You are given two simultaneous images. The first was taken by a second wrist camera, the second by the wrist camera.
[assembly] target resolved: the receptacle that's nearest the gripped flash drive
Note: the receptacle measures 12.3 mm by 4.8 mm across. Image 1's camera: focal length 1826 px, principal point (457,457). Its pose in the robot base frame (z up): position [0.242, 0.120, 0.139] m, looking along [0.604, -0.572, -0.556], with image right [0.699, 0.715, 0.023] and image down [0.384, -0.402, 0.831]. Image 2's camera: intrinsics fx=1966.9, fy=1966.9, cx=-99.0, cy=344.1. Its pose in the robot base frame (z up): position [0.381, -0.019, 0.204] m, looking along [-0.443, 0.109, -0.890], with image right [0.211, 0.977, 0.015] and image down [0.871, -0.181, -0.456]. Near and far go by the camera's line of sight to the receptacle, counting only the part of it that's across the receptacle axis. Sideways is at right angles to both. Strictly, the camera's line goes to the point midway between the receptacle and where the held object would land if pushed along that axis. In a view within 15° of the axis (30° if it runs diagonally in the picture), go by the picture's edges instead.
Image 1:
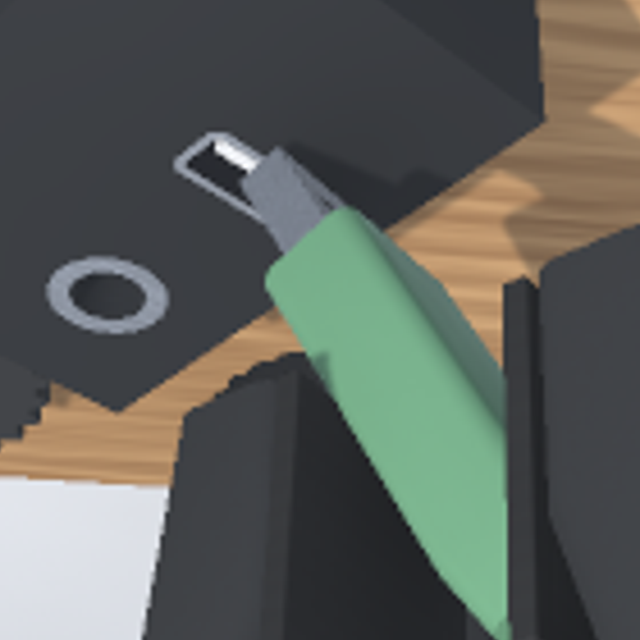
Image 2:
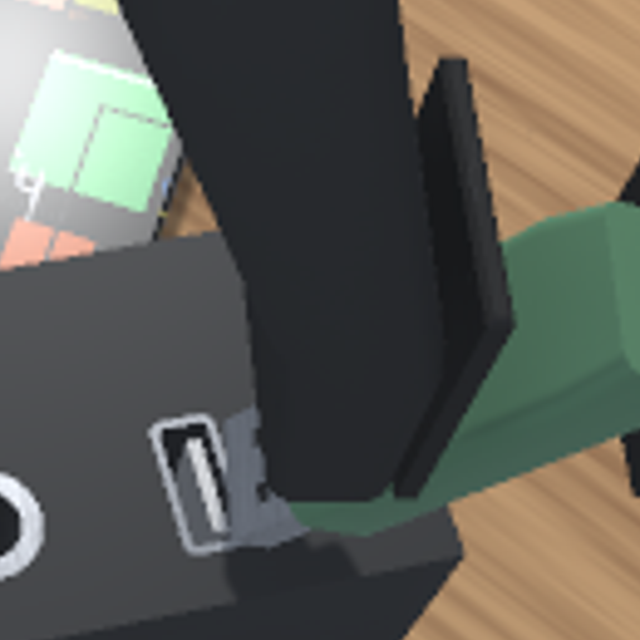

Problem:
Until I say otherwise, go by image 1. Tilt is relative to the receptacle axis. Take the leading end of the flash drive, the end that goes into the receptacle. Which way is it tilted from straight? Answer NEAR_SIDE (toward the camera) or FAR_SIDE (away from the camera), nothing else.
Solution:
FAR_SIDE
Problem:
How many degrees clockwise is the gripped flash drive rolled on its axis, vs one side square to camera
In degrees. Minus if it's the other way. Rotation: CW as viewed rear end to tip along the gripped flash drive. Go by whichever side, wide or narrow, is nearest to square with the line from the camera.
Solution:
-13
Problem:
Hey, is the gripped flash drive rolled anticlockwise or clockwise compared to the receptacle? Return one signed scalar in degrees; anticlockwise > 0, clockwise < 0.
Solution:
-12
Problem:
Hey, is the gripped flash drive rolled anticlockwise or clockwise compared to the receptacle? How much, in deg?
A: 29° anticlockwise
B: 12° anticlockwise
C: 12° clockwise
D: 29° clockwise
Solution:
C
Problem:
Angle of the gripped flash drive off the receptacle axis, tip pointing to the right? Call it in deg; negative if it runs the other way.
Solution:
-23
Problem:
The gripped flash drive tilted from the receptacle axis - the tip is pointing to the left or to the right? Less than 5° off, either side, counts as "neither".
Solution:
Left
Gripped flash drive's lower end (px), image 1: (299,198)
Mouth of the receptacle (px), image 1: (255,185)
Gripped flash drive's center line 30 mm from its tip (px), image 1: (449,427)
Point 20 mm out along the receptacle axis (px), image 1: (246,373)
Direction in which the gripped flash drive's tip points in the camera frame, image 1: [-0.43, -0.66, 0.62]
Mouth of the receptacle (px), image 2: (199,483)
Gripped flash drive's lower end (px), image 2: (245,484)
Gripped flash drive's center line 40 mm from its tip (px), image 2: (549,342)
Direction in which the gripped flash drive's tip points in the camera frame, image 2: [-0.44, 0.33, 0.84]
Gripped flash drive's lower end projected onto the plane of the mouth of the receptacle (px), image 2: (240,494)
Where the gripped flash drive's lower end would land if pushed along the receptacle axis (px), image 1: (300,176)
